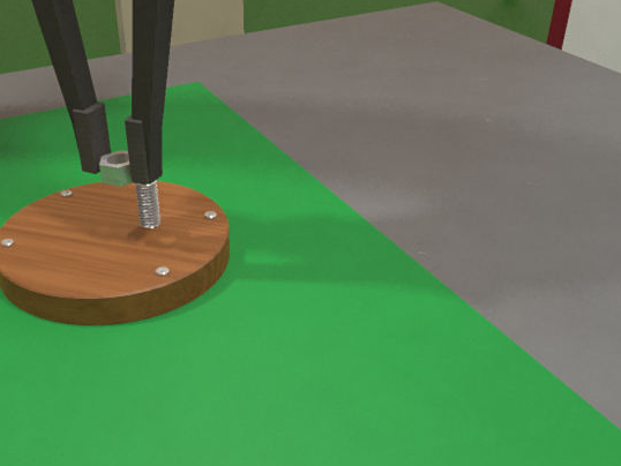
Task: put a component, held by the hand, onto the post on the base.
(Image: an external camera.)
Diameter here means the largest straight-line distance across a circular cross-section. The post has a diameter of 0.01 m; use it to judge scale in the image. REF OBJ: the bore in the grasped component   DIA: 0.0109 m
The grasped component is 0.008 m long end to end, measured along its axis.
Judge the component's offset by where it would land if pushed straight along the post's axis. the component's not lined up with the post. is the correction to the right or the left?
to the right
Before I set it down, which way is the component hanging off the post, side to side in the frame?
Left
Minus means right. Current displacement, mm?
10.0 mm
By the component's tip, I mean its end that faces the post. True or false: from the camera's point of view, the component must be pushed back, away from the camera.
True
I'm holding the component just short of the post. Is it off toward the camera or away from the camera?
It's off toward the camera.
